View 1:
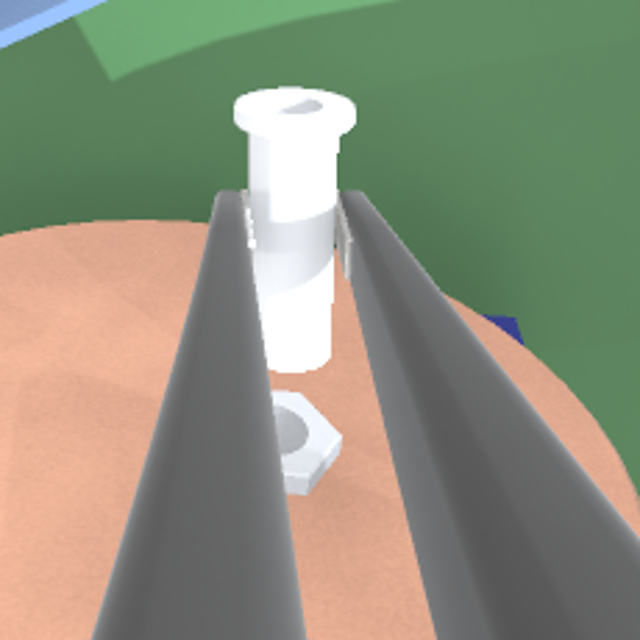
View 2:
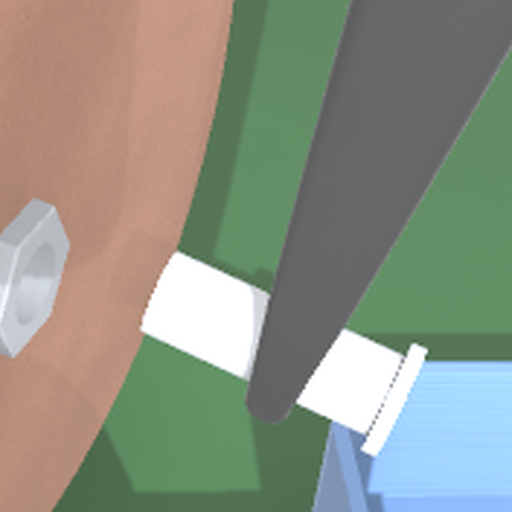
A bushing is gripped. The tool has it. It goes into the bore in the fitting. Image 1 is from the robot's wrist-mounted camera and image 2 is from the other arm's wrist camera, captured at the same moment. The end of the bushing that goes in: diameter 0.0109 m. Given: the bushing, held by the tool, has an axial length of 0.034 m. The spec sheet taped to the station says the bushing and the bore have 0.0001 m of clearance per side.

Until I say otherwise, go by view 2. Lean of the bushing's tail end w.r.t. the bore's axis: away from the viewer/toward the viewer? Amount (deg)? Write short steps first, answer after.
If it were straight, the bushing would be seen about 73° from end-on
It's seen about 84° from end-on
Its tail end leans 84 - 73 = 11° away from the viewer, so its tip points toward the viewer
=> Away, 11 deg
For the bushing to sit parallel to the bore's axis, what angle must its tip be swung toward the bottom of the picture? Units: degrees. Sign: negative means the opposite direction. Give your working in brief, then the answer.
Tip at [159, 291]
30 mm back along its center line: [375, 391]
If it were straight, that would be at [380, 370]
The difference has a component of 21.4 px toward the bottom of the picture
At about 8.2 px/mm, that's 21.4 / 8.2 = 2.6 mm
Its tail end leans asin(2.6 / 30) = 5° that way, so its tip points toward the top of the picture
=> 5
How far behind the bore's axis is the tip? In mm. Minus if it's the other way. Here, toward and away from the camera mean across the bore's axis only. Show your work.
View 2: tip at [159, 291], bore at [35, 283]
View 1: tip at [287, 352], bore at [268, 428]
Let g be the gap along the axis, d the offset away from view 2's camera, and s the offset downward in view 2
s ≈ -4.4 mm
In view 2 it looks 15.1 mm out along the axis: 0.94 g + 0.35 d = 15.1
In view 1 it looks 1.1 mm across the axis (right is positive): -0.85 d + 0.53 s = 1.1
Solving: g = 17.6 mm, d = -4.0 mm
=> -4.0
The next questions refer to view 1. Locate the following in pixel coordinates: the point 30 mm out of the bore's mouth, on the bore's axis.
[294, 247]
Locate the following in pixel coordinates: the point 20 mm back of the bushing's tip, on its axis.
[291, 208]
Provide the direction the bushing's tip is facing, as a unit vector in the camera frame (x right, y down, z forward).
[0.00, 0.95, 0.32]
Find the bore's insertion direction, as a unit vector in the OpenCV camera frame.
[-0.08, 0.87, 0.48]
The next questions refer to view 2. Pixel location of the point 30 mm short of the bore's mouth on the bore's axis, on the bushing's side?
[243, 359]
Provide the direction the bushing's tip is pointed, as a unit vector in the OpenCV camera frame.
[-0.90, -0.43, 0.07]
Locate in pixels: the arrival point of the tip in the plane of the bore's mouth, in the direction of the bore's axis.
[36, 248]
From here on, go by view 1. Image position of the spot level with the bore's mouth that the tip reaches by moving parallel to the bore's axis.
[272, 457]
